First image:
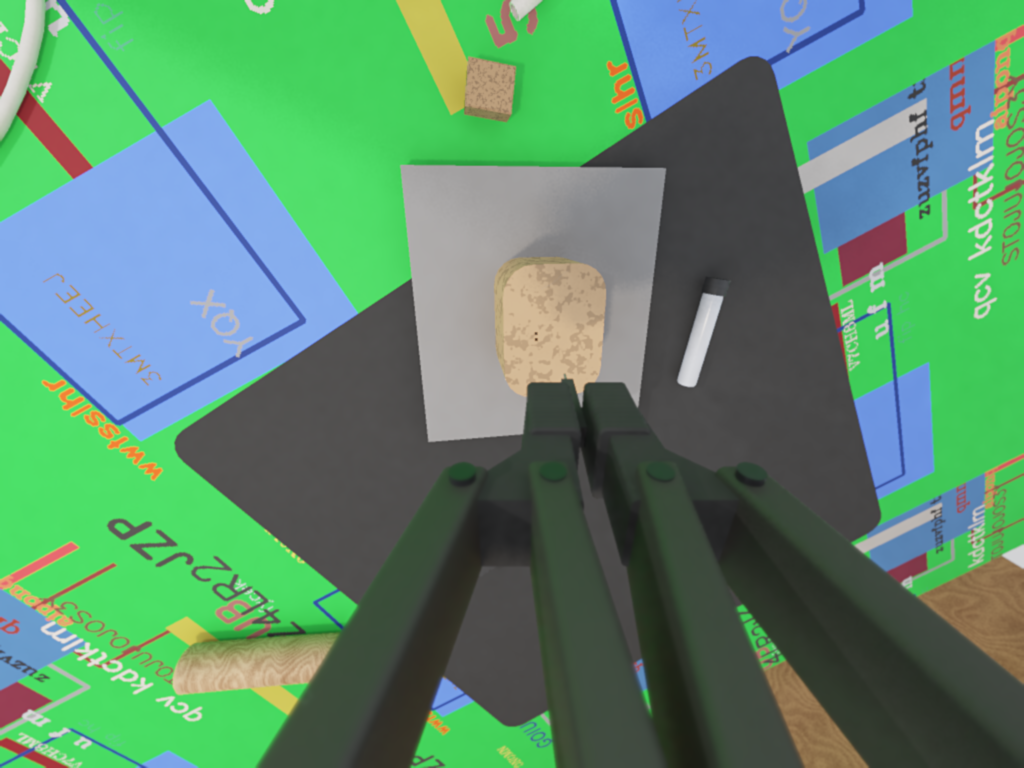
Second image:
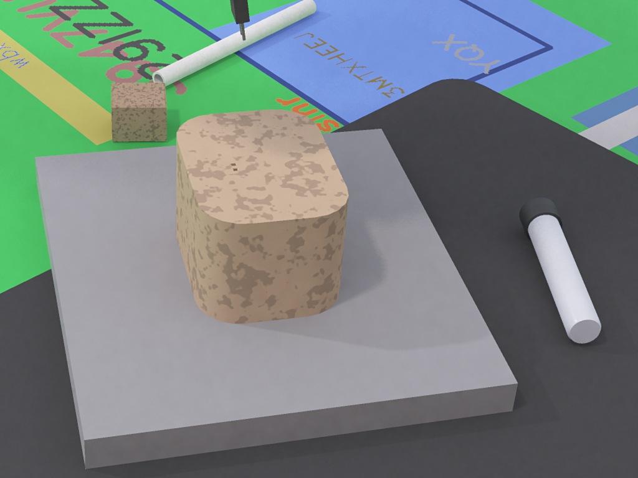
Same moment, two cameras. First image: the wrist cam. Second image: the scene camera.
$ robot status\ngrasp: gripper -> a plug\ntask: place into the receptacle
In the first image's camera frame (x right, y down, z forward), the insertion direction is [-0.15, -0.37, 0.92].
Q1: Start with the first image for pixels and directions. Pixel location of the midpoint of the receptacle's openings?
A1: (536, 336)
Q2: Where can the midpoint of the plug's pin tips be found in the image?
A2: (564, 378)
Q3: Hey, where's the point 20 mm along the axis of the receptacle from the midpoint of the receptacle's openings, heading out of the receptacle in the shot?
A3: (547, 350)
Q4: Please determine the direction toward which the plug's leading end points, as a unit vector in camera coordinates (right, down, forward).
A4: [0.00, -0.46, 0.89]
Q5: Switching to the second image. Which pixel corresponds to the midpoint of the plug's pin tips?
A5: (243, 36)
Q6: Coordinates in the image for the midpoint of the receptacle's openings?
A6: (234, 166)
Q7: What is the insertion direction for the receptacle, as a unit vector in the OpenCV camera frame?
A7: [-0.07, 0.80, 0.60]
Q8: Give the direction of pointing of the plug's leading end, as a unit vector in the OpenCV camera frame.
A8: [0.06, 0.72, 0.70]
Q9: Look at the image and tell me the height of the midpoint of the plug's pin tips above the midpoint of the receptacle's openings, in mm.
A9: 41.6 mm
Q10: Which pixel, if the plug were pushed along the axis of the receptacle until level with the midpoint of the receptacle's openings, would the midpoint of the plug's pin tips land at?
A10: (237, 171)
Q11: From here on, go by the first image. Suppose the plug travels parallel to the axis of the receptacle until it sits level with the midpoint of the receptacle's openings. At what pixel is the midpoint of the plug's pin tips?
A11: (537, 341)
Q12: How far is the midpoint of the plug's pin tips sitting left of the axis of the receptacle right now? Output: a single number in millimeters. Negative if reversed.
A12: -0.4
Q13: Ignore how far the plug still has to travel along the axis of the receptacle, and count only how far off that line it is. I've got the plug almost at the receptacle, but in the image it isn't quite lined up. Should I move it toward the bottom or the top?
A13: top
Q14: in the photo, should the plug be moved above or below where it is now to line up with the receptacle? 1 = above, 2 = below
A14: 1
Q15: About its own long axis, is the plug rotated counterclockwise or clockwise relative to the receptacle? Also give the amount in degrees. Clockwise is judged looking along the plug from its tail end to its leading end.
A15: Unclear from this view: somewhere between 22.0 degrees clockwise and 7.0 degrees counterclockwise. A closer look or another angle would help.
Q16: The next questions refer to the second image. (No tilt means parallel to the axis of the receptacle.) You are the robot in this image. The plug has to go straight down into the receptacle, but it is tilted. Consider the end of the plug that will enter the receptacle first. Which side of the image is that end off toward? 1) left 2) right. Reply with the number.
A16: 2
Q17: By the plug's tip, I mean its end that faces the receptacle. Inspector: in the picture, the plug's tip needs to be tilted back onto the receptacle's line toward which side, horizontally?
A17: Left
